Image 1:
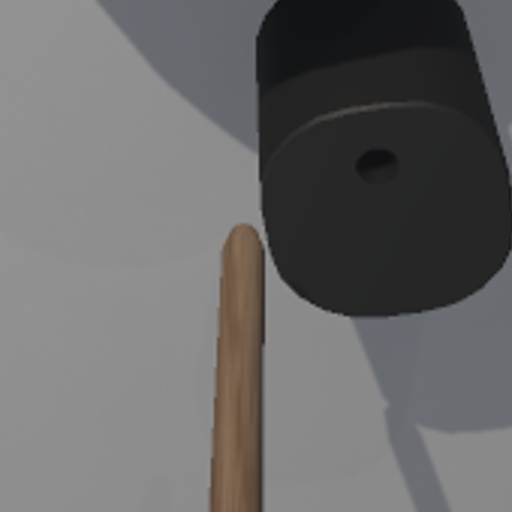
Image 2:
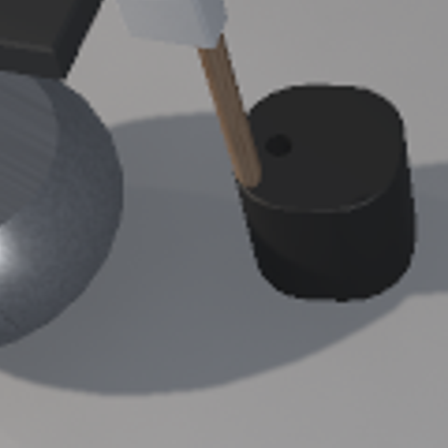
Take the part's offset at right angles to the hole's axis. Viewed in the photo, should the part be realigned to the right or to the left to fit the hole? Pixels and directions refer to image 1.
Right
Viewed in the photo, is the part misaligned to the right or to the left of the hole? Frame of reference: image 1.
Left
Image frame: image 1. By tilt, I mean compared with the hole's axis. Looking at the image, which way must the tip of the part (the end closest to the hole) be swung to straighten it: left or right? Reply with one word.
left
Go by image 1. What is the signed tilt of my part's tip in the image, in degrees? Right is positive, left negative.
2°
